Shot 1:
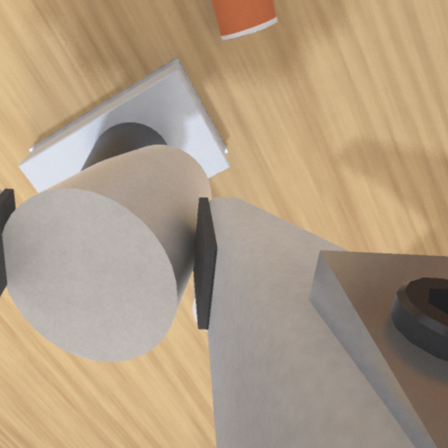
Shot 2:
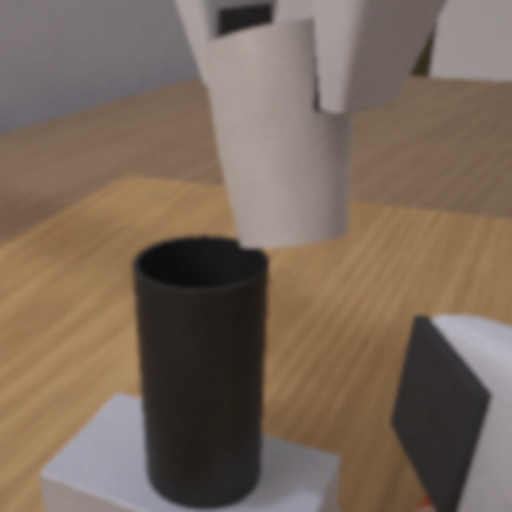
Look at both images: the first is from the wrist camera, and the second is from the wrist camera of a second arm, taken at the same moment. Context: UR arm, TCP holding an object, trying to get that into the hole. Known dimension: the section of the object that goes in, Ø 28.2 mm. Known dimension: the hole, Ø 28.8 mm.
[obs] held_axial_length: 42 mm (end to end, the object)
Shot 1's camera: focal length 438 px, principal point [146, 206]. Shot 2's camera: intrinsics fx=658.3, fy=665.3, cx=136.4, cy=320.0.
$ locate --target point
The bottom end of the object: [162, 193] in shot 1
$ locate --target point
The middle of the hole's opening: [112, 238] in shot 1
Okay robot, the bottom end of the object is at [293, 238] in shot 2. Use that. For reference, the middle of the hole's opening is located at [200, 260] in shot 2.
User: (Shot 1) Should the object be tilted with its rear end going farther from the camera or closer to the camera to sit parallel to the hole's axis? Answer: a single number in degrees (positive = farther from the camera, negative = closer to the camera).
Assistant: +1
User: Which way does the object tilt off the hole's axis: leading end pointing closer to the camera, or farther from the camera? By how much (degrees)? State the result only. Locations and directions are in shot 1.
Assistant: 1 degree farther
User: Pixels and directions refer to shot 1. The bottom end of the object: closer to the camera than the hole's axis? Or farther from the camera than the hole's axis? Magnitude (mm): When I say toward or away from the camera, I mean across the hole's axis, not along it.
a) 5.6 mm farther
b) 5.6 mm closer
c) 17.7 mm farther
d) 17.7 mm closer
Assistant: d
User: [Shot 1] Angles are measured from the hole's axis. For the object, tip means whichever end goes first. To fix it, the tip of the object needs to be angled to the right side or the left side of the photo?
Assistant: It needs to be angled to the left side.
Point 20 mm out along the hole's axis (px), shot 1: [101, 282]
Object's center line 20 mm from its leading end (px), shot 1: [132, 226]
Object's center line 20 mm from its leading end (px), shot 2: [284, 144]
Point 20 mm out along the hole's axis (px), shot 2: [198, 174]
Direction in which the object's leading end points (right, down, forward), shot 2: [0.15, 0.96, 0.22]
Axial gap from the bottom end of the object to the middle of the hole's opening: 5.8 mm
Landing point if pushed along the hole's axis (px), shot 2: [291, 262]
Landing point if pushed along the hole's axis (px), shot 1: [162, 183]
